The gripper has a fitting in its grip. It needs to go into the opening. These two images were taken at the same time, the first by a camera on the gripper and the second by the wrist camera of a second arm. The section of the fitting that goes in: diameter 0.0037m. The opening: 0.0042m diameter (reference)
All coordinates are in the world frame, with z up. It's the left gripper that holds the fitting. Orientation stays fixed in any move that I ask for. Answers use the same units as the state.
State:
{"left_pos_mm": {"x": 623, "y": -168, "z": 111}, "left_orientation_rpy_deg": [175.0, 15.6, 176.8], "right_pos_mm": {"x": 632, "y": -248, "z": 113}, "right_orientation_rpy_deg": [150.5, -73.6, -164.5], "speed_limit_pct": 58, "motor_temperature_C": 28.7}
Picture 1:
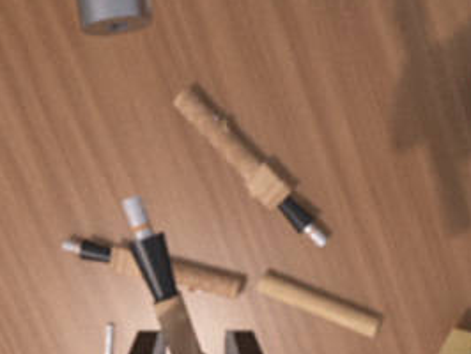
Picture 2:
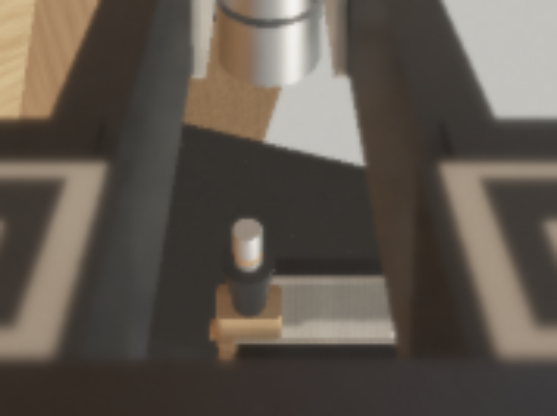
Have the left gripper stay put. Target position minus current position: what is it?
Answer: {"x": 0, "y": 0, "z": 0}
